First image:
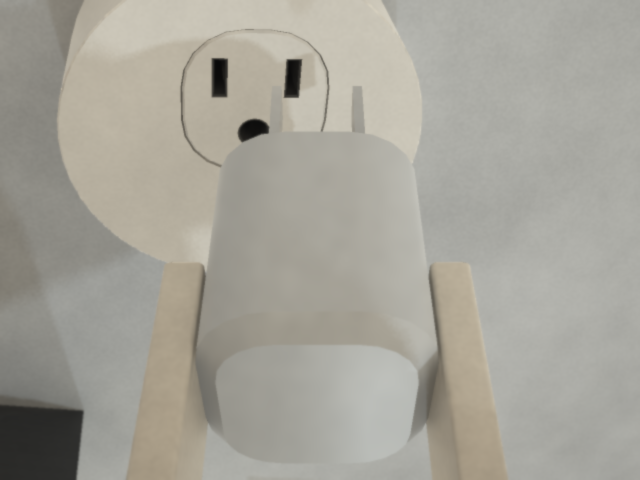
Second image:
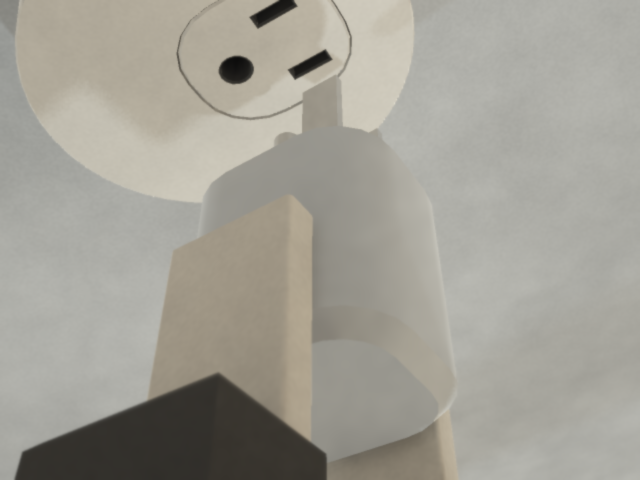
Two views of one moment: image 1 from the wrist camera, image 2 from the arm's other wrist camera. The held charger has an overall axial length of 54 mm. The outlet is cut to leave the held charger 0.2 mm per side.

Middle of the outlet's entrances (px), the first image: (255,104)
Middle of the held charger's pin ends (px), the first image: (317,126)
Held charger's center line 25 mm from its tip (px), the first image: (317,234)
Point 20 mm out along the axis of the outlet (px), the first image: (266,168)
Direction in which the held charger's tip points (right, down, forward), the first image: [0.00, -0.72, 0.69]
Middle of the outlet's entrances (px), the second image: (266,53)
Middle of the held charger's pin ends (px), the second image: (316,126)
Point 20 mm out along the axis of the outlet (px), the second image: (283,133)
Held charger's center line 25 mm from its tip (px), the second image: (316,234)
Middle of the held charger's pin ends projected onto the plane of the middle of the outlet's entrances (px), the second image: (305,81)
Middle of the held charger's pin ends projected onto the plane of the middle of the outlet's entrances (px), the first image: (307,91)

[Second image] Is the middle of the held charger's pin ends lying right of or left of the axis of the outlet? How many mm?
Right, 5.5 mm

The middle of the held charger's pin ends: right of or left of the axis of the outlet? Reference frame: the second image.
Right

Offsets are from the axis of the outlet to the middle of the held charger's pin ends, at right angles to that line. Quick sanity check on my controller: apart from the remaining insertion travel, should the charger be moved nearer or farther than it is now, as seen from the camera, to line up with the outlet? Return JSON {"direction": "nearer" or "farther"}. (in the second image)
{"direction": "nearer"}

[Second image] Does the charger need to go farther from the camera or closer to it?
Closer to the camera, by 7.8 mm.

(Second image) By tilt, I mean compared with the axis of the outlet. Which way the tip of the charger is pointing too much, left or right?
It points too much to the right.

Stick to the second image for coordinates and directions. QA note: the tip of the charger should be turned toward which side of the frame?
Left

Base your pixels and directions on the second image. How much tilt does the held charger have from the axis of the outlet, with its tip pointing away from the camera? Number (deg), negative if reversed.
5

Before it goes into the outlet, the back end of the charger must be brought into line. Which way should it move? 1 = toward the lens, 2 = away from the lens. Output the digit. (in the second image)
2

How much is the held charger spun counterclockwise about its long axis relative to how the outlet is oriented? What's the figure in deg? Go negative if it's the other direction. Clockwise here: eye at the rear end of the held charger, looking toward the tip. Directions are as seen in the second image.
6

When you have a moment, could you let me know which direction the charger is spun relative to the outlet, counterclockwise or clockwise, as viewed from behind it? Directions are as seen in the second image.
Counterclockwise

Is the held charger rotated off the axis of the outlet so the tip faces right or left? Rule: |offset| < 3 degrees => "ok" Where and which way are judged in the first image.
Right

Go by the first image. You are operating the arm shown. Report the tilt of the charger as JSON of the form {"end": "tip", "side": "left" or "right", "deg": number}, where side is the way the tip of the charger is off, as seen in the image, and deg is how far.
{"end": "tip", "side": "right", "deg": 9}

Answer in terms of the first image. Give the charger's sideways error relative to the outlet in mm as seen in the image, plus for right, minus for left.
+9.5 mm

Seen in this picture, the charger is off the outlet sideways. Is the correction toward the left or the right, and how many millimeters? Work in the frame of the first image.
Toward the left, 9.5 mm
